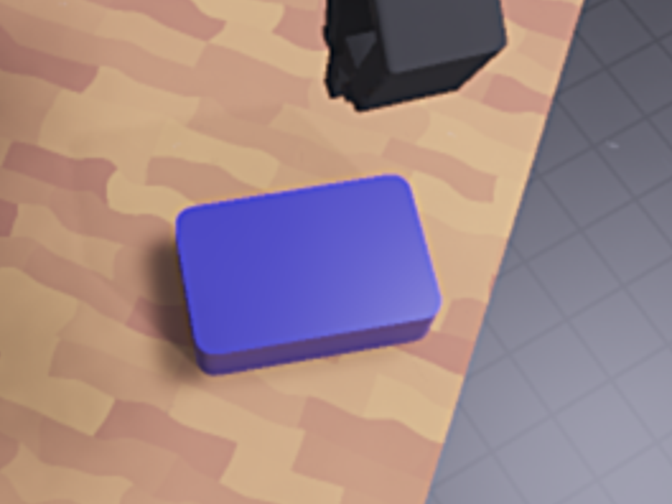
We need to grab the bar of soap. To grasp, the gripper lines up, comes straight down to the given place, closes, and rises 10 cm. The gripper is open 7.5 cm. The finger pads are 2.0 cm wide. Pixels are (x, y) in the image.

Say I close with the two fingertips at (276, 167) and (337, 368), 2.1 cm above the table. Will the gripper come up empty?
No
